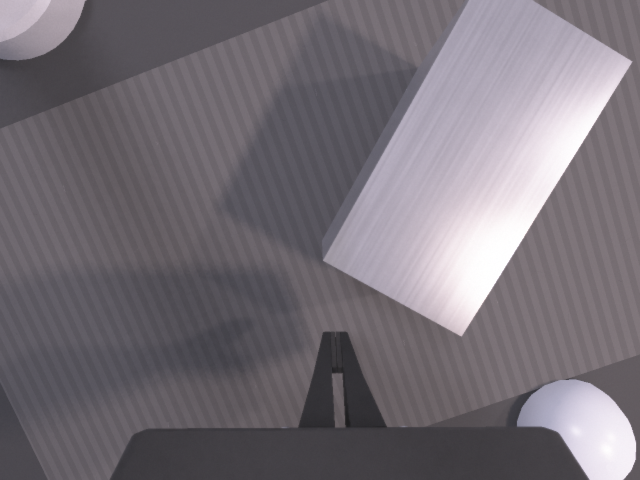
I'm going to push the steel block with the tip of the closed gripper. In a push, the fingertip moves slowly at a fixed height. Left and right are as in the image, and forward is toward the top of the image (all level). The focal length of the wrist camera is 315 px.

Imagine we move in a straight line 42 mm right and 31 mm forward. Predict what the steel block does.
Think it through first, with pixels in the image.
The push goes from (335, 334) to (425, 270).
In the image, it goes mostly right.
The center of mass is at (435, 175). Projected to the push's height, it's at (444, 172).
The push's line passes below the center of mass.
Pushing right, below the center of mass, turns it counterclockwise.
Answer: It slides, and turns counterclockwise by about 10° (seen from above).

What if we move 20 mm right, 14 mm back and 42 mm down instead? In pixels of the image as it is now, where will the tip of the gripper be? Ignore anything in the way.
(365, 328)

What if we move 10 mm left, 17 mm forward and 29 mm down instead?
(314, 285)

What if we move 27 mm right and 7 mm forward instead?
(393, 319)
